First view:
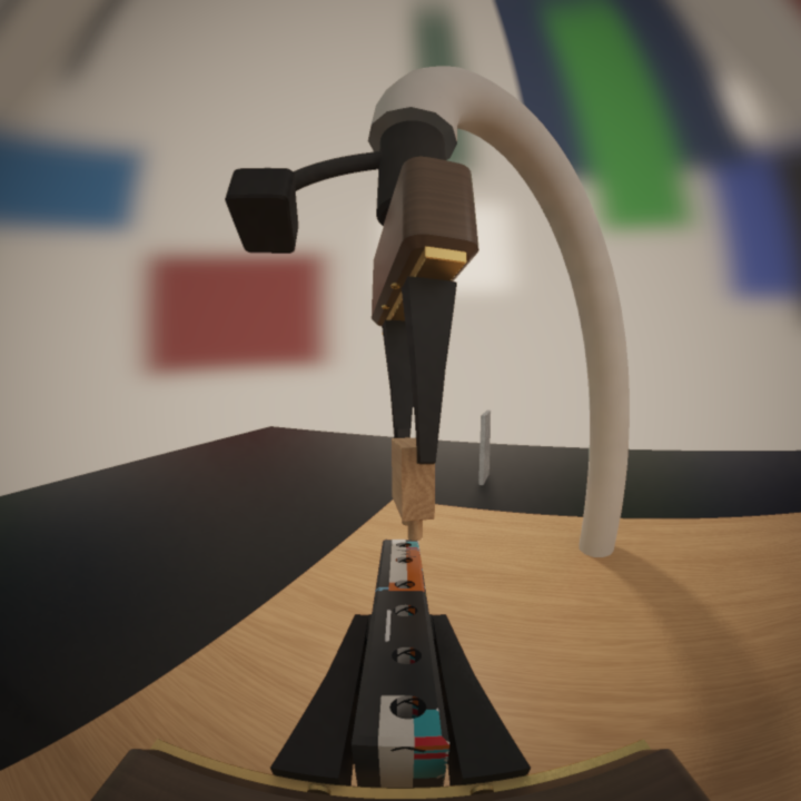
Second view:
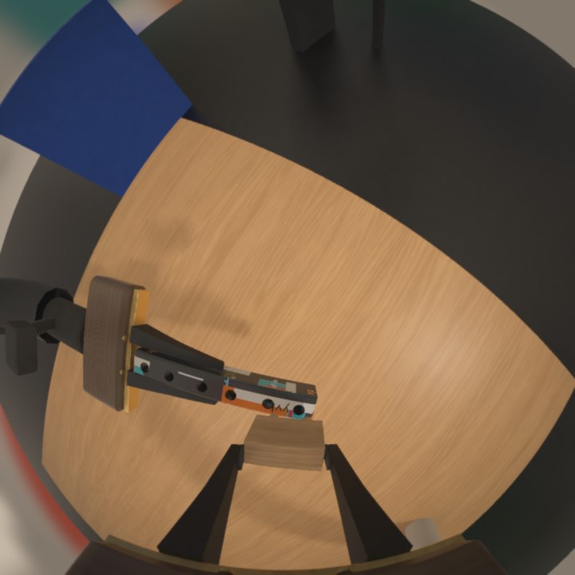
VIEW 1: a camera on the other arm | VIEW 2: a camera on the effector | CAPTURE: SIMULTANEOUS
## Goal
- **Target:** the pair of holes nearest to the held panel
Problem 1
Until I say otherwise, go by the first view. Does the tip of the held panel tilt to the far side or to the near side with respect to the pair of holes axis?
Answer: far side
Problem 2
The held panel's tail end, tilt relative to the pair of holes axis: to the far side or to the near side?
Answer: near side
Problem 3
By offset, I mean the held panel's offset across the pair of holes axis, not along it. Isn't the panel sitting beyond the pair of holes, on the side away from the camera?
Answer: Yes
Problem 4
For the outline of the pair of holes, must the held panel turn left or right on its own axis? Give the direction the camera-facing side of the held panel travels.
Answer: left
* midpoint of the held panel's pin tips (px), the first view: [411, 530]
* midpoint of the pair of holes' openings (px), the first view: [403, 552]
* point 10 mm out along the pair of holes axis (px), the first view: [403, 535]
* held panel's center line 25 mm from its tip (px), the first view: [411, 489]
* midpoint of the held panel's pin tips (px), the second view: [289, 419]
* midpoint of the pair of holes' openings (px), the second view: [283, 407]
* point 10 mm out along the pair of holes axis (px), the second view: [282, 412]
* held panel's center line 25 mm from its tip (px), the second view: [287, 435]
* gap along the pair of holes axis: 11.1 mm
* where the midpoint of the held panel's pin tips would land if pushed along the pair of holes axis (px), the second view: [290, 413]
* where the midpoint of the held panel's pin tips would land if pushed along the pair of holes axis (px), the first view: [411, 548]
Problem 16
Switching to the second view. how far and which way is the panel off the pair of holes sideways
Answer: 5.7 mm right
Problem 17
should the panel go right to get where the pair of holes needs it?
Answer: no
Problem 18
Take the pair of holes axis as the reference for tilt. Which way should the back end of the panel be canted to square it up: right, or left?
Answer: It should be canted right.
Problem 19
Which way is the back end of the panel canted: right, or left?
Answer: It's canted left.
